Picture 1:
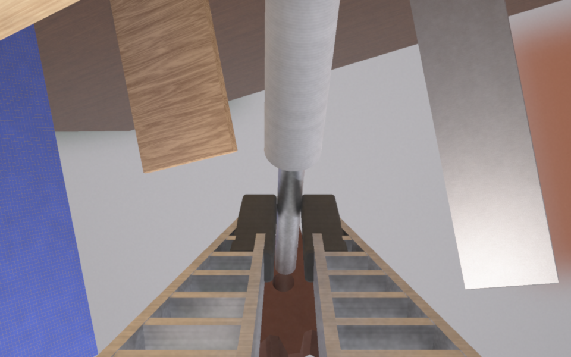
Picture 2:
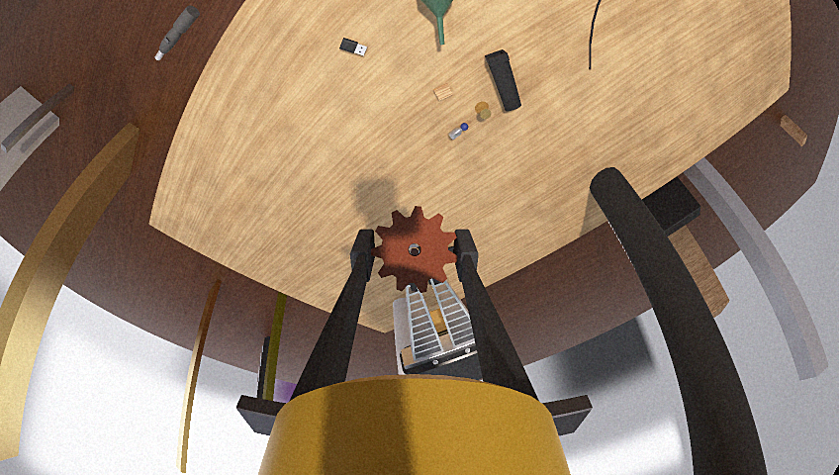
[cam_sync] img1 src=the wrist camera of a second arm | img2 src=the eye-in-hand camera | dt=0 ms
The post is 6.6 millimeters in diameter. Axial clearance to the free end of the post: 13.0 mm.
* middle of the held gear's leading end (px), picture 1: [283, 281]
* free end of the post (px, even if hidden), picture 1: [285, 266]
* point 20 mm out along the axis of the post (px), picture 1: [283, 298]
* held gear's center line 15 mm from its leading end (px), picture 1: [283, 303]
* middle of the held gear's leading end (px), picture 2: [414, 249]
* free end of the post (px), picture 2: [414, 252]
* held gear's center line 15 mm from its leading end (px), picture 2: [414, 249]
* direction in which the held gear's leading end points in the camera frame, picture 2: [0.00, 0.03, 1.00]
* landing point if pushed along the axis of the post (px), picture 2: [413, 249]
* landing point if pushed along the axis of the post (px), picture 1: [284, 260]
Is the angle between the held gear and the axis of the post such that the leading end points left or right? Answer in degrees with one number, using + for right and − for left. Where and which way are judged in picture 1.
-2.2
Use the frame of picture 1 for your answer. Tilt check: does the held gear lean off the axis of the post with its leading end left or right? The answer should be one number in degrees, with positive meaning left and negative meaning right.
2.2
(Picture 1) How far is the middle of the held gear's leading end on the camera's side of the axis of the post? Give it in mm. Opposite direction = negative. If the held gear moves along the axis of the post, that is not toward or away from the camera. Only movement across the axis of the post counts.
-2.1
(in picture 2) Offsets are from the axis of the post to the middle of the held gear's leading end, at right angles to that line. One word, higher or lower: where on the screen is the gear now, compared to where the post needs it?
higher
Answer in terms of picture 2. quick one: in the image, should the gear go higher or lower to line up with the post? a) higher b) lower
b
